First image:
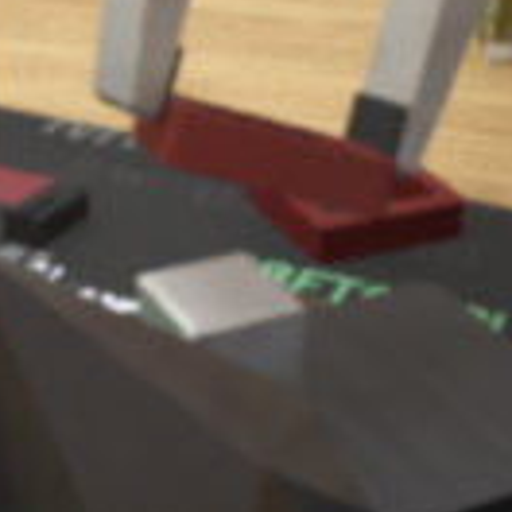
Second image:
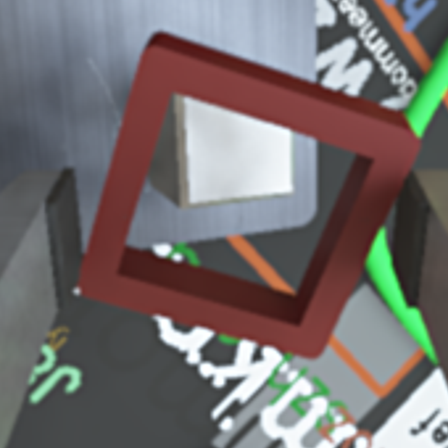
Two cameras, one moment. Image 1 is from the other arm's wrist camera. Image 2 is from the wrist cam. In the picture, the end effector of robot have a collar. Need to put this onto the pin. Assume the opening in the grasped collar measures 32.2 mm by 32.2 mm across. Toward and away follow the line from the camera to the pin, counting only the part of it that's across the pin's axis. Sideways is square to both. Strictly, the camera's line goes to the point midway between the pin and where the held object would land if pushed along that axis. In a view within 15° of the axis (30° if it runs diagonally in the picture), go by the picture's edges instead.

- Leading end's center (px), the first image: [249, 175]
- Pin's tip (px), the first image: [220, 287]
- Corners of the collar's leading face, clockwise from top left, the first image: [127, 134], [325, 185], [385, 221], [158, 164]
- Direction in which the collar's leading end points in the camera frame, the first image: [-0.27, 0.96, 0.03]
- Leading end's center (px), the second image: [240, 191]
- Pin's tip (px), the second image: [239, 143]
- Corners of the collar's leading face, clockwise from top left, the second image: [151, 26], [411, 113], [313, 327], [85, 262]
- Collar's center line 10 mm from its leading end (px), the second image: [240, 216]
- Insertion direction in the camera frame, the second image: [-0.36, -0.26, 0.90]
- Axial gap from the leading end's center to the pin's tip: 20.6 mm
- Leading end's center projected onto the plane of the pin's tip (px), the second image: [202, 169]
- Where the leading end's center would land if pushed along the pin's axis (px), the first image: [246, 269]
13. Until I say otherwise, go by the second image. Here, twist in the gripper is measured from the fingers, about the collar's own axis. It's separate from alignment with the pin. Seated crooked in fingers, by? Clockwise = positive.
+19°
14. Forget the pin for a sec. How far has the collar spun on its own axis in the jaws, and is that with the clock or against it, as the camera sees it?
19 degrees with the clock
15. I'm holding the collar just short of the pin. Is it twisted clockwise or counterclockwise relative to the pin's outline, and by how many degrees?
Clockwise, 19 degrees.
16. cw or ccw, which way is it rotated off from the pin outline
cw
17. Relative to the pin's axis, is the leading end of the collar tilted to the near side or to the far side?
Far side
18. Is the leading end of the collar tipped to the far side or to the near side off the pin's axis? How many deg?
Far side, 14 degrees
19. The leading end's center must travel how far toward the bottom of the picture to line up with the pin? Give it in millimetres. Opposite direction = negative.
-7.8
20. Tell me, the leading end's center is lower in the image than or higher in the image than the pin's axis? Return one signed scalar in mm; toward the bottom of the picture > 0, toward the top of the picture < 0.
7.8
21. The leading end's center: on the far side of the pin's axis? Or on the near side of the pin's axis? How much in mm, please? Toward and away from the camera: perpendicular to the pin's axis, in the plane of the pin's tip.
Near side, 4.8 mm
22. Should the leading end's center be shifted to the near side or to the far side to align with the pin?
Far side
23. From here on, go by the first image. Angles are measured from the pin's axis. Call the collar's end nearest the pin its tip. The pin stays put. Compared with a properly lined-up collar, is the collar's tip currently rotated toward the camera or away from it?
The tip is rotated 19° toward the camera.
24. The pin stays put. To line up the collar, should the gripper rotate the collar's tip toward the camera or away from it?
Rotate the tip 19° away from the camera.
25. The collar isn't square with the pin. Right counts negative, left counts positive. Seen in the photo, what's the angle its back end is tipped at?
-14°
